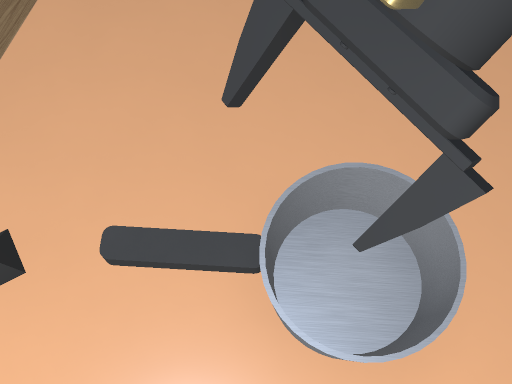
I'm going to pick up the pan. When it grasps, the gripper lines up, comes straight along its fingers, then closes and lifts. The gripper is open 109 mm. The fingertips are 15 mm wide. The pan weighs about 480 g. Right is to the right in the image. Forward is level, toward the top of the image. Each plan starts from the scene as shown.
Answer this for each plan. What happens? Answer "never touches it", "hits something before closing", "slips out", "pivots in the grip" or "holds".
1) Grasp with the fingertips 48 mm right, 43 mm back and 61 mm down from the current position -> hits something before closing
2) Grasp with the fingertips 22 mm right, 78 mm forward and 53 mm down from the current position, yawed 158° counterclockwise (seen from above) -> hits something before closing
